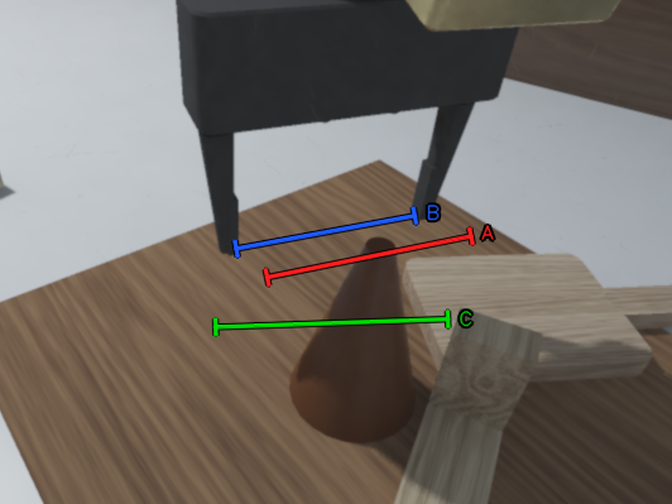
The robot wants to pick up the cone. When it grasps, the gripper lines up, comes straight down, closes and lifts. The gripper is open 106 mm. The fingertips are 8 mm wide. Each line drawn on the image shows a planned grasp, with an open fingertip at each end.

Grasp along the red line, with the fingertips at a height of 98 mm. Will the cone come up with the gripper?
Yes.
